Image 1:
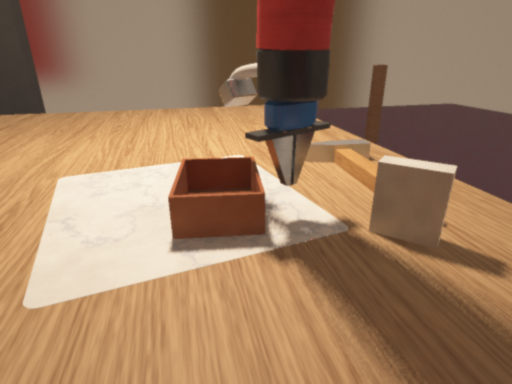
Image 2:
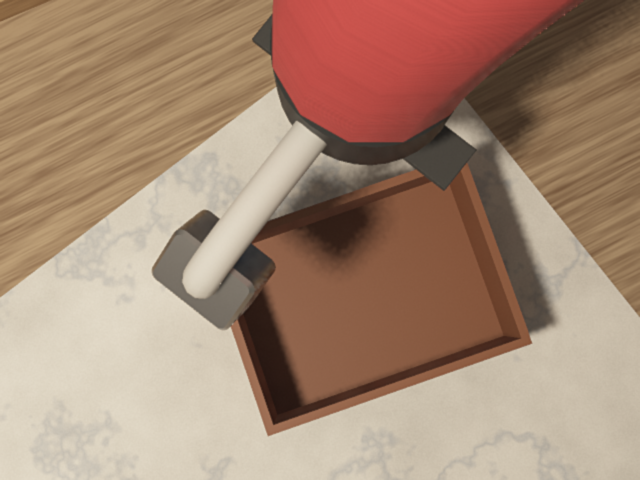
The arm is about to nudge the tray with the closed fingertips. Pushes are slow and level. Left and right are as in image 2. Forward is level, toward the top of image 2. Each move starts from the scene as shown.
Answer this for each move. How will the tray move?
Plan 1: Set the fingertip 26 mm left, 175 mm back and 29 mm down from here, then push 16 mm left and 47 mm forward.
It slides, and turns clockwise by about 20° (seen from above).
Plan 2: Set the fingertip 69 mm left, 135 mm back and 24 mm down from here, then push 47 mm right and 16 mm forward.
It slides, and turns counterclockwise by about 20° (seen from above).
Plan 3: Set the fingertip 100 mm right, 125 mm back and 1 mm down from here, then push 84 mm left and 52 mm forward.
It slides, and turns counterclockwise by about 30° (seen from above).
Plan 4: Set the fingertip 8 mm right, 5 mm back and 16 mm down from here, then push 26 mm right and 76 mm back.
It slides, and turns clockwise by about 40° (seen from above).
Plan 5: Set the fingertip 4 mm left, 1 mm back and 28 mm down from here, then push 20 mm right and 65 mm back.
It slides, and turns clockwise by about 30° (seen from above).
